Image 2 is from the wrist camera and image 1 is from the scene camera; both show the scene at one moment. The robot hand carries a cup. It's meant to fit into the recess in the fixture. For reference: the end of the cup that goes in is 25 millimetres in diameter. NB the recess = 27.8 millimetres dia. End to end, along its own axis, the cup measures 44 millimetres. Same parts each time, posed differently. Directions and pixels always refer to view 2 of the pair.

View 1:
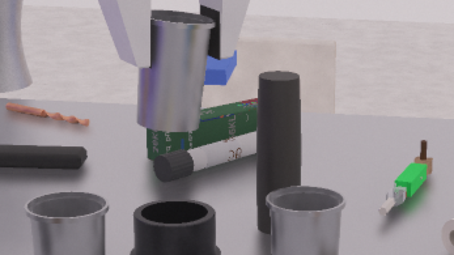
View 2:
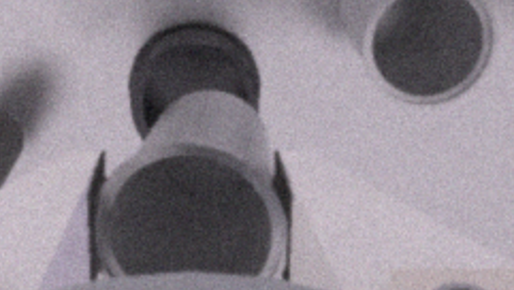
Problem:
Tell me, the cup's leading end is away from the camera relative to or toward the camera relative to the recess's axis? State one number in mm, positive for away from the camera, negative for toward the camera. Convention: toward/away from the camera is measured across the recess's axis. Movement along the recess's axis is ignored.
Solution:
-2.0
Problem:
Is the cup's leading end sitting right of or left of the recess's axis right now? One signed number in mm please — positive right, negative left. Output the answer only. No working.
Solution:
3.1
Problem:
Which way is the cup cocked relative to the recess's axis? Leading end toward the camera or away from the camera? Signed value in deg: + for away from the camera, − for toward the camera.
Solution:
1.0
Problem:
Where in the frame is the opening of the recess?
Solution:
(195, 105)

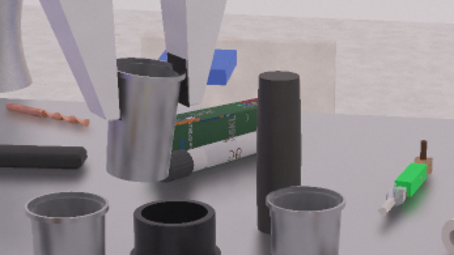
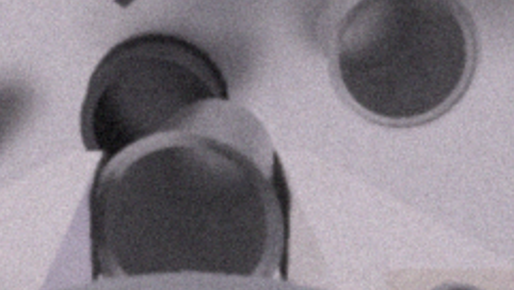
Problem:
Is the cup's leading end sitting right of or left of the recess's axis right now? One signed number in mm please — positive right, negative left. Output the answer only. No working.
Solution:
15.6
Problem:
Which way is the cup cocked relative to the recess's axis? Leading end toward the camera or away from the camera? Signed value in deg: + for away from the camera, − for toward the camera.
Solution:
2.4
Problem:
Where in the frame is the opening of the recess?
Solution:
(150, 125)
